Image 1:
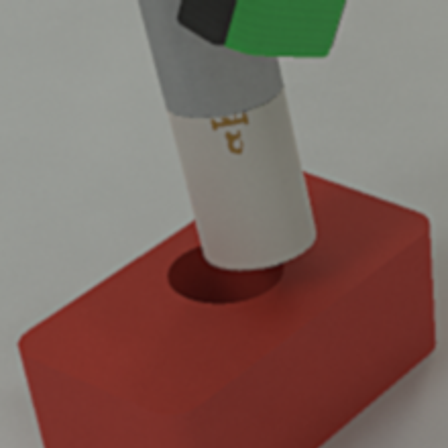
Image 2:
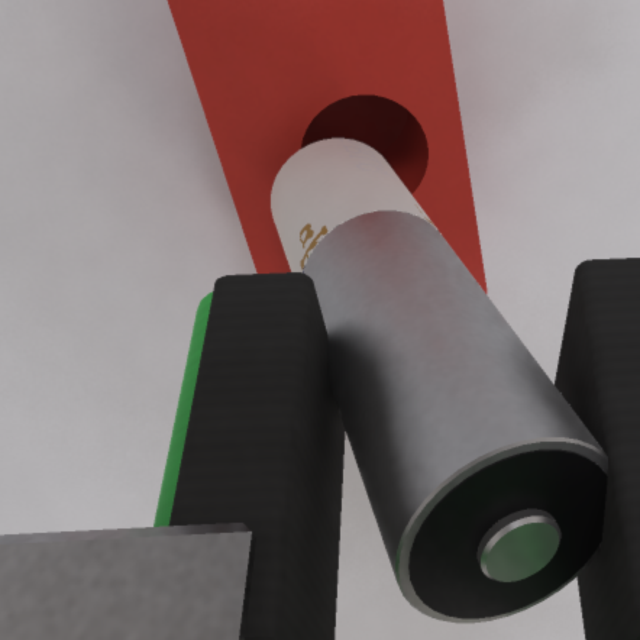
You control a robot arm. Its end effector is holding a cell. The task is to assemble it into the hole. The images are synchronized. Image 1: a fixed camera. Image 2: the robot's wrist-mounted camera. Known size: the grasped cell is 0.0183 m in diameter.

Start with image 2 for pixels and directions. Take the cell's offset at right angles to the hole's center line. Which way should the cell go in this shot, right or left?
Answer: It should go right.
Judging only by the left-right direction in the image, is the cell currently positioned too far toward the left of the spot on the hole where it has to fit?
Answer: Yes
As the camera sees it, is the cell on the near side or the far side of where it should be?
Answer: the far side
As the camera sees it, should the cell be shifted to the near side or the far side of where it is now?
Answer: the near side
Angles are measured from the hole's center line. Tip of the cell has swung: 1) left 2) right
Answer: 1
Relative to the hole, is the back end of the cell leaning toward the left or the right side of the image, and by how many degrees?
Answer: Toward the right side, 9 degrees
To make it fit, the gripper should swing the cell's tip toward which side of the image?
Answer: Right
